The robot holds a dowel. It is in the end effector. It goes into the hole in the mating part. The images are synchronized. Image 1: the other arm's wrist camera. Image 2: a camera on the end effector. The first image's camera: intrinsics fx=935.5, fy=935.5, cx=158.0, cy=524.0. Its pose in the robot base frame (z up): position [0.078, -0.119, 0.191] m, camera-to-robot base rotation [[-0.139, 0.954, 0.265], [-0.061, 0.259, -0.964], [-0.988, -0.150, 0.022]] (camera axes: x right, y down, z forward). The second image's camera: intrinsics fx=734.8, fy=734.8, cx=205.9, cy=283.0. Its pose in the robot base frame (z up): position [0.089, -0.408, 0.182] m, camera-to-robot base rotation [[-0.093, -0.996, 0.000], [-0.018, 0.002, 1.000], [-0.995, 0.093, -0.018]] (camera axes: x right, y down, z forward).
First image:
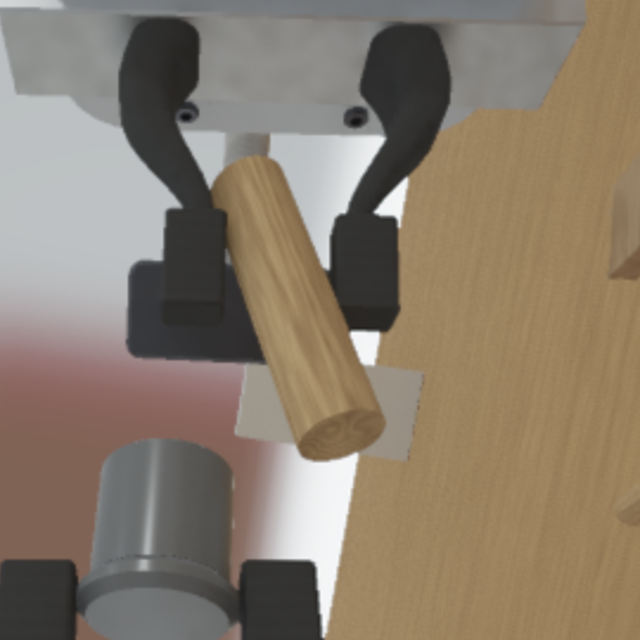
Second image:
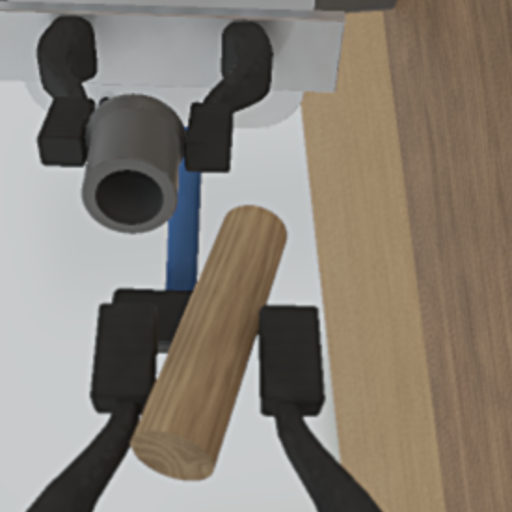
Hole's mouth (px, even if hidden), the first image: (167, 476)
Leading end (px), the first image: (341, 436)
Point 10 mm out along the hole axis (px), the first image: (171, 423)
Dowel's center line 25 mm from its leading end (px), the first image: (293, 311)
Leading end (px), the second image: (254, 231)
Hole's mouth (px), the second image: (129, 198)
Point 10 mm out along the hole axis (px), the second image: (125, 229)
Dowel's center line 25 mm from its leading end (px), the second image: (221, 321)
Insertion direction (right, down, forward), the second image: [0.00, -0.69, 0.72]
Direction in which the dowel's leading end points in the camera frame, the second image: [0.28, -0.70, 0.66]
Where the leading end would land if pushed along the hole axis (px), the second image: (253, 211)
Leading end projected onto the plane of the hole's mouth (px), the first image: (343, 473)
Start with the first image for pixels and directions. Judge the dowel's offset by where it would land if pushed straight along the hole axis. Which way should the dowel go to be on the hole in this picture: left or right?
left
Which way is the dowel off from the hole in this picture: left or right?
right
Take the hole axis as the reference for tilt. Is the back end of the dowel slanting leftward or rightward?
It slants leftward.
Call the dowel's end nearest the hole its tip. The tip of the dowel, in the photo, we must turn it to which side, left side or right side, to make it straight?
left
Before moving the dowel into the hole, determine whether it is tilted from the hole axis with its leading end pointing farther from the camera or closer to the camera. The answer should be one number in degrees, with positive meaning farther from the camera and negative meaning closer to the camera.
4
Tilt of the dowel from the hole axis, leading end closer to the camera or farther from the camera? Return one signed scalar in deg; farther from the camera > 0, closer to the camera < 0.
4
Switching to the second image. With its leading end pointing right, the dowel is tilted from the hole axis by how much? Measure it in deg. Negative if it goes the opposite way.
16
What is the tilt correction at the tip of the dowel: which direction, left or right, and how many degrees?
Left, 16°
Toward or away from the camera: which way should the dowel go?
Toward the camera
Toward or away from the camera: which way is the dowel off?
Away from the camera
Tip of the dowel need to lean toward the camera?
No
